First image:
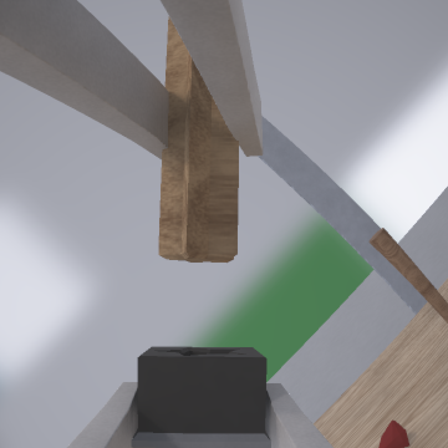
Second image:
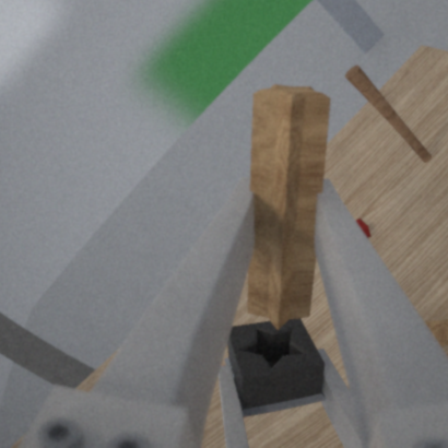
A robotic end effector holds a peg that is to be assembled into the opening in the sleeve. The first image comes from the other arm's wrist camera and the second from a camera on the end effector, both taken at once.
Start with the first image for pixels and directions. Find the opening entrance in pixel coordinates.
(202, 351)
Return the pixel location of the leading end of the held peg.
(200, 260)
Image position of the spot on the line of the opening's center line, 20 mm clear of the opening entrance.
(202, 277)
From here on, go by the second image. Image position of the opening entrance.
(273, 344)
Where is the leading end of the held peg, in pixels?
(278, 311)
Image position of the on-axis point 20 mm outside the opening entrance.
(273, 305)
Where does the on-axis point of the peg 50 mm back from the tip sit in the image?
(287, 176)
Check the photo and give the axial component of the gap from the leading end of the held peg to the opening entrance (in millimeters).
23.7 mm
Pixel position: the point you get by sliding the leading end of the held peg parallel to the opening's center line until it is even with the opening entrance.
(277, 358)
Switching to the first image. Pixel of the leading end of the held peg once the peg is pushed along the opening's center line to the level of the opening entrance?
(200, 354)
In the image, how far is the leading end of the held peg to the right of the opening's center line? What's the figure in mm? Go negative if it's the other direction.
-0.5
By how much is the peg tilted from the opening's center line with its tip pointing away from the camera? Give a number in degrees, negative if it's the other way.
+0.8
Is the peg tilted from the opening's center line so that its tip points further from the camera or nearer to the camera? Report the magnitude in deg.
further, 0.8°
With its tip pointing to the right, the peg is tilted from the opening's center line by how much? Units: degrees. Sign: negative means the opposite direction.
-1.3
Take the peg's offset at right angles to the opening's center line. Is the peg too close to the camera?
Yes.
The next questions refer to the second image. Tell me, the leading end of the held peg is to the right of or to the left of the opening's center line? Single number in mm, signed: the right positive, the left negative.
+1.8
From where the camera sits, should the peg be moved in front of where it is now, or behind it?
behind
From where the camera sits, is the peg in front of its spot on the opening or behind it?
in front
